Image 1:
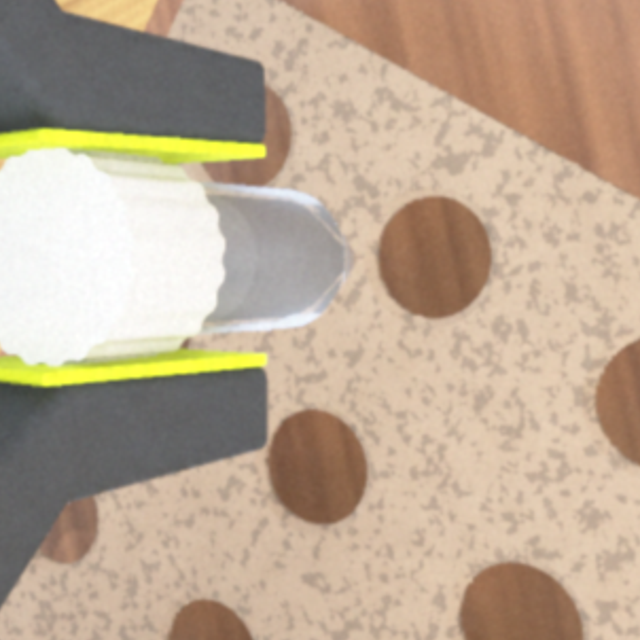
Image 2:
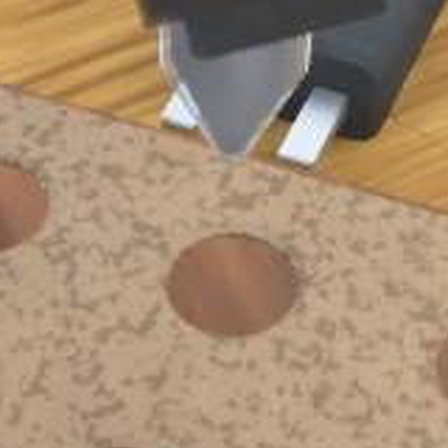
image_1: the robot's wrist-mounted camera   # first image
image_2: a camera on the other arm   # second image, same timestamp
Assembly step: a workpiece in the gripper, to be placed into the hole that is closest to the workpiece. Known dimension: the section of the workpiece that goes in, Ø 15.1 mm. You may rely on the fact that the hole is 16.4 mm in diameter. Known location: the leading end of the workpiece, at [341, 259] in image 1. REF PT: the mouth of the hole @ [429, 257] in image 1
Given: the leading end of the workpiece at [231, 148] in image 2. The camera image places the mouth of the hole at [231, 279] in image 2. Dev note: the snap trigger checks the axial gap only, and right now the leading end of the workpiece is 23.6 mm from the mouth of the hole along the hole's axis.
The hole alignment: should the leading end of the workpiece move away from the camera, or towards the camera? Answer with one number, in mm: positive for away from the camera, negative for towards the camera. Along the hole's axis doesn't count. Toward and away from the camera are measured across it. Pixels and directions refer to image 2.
+0.3
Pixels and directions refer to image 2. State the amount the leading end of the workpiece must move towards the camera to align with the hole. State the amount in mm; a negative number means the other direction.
-0.3
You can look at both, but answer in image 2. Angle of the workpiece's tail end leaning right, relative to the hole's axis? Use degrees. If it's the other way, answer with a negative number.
0
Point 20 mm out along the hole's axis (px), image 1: [359, 257]
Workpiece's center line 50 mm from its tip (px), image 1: [72, 256]
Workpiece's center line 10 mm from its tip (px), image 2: [233, 80]
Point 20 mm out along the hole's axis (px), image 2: [234, 168]
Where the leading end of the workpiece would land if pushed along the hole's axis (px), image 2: [228, 281]
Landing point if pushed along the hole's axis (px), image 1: [426, 259]
